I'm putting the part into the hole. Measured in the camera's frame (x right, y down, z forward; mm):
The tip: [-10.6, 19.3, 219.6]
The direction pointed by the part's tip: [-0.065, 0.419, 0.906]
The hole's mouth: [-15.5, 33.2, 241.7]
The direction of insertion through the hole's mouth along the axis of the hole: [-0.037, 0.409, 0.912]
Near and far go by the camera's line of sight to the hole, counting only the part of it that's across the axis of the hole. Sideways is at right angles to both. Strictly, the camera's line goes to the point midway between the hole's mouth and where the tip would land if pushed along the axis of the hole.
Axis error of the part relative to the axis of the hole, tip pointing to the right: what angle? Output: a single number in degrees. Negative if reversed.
-1.7
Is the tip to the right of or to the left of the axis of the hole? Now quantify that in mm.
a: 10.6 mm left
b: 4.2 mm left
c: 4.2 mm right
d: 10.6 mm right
c
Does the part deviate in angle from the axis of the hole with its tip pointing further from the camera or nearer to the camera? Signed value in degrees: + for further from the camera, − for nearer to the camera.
-0.6
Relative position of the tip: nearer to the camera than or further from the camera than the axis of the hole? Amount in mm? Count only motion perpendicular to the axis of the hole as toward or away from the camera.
Further, 3.3 mm
